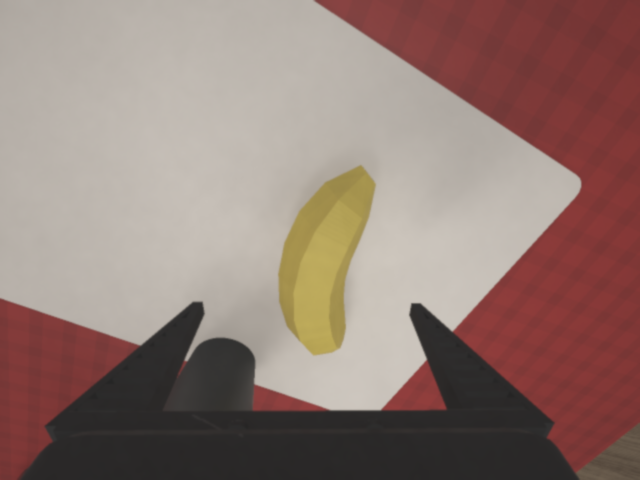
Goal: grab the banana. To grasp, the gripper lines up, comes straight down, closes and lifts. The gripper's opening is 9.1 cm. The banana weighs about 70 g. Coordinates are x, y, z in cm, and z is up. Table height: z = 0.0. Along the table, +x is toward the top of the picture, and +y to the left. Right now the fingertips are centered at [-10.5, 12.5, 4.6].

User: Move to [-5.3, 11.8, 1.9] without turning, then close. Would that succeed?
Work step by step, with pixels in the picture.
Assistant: Open fingertips: [218, 174] and [421, 179]
Their height above the table: 1.9 cm
Way in: clear.
Between the pads: nothing. They close 0.2 cm to the side of it.
Answer: No.
